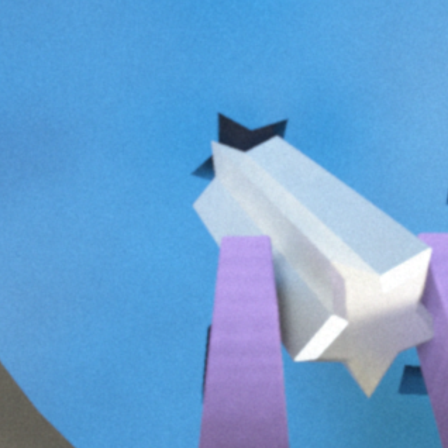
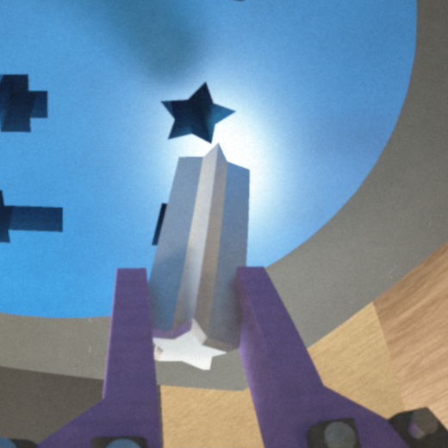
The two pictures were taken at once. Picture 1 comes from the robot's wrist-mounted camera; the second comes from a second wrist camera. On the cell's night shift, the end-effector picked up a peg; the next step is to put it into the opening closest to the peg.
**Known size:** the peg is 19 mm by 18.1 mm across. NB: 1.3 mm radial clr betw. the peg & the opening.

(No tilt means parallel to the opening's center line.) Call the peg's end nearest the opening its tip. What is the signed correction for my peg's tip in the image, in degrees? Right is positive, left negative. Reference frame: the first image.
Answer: 14°

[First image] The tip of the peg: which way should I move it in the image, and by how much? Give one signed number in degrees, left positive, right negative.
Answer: -14°

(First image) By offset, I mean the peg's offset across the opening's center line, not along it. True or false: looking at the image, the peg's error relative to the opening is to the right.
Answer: False

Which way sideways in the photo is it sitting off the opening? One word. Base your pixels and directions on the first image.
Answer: left

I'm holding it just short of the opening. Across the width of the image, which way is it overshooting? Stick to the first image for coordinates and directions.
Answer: To the left.

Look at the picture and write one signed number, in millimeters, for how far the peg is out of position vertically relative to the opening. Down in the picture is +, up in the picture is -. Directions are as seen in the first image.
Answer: -2.2 mm

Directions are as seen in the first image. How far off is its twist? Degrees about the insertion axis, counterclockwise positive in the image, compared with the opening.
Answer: +7

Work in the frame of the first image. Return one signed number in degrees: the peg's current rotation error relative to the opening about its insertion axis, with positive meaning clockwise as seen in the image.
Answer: -7

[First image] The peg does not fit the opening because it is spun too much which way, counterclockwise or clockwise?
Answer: counterclockwise
